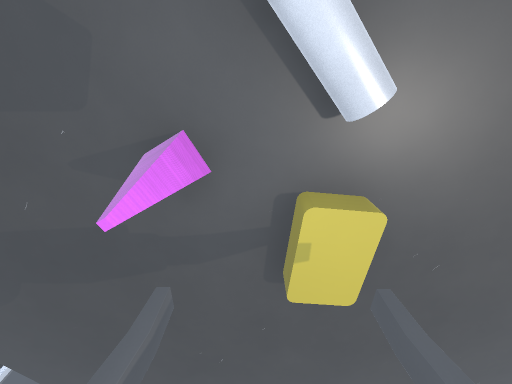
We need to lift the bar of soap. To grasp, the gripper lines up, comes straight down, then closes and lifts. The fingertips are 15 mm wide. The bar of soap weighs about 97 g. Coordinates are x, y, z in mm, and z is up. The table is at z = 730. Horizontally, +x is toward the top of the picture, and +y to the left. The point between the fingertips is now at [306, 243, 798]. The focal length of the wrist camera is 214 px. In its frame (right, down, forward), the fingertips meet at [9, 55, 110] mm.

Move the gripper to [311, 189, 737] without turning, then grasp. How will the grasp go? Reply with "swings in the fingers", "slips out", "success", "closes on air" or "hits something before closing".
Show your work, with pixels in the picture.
Open fingertips: [270, 224] and [404, 225]
Their height above the table: 7 mm
Way in: clear.
The fingers overlap it by 19 mm from their tips.
Width at the pads: 57 mm
Once gripped, the pads press on it about 5° from head-on.
Weight: about 97 g
Center of mass: [327, 251], 20 mm horizontally from the middle of where it's gripped
The pads can hold that.
Answer: success
